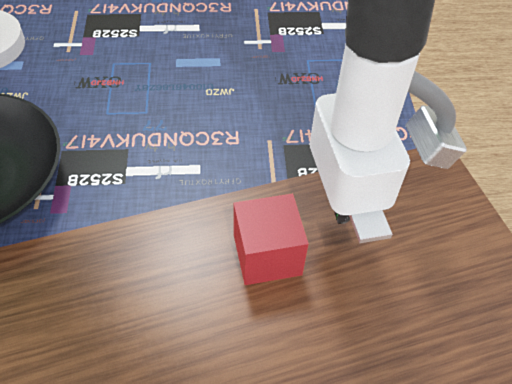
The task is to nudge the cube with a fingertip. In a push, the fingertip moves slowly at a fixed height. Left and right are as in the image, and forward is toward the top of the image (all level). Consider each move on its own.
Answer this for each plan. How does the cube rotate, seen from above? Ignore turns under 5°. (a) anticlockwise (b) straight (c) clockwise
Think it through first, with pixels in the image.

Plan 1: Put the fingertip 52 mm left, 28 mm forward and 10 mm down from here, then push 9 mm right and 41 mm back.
Center of mass: (268, 239)
Path: (275, 198) to (286, 237)
Looking along the push, its line passes 17 mm left of the center of mass.
Pushing on the left turns it clockwise.
Answer: c

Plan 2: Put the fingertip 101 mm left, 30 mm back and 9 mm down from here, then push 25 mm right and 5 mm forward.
Center of mass: (268, 239)
Path: (218, 253) to (248, 248)
The line of the push goes through the center of mass.
That leaves almost no lever to turn it.
Answer: b

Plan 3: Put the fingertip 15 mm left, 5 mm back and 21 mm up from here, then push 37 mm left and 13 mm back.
Center of mass: (268, 239)
Path: (323, 210) to (279, 222)
The line of the push goes through the center of mass.
That leaves almost no lever to turn it.
Answer: b

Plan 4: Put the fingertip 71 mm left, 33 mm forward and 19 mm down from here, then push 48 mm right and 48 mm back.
Center of mass: (268, 239)
Path: (254, 199) to (310, 245)
Looking along the push, its line passes 31 mm left of the center of mass.
Pushing on the left turns it clockwise.
Answer: c
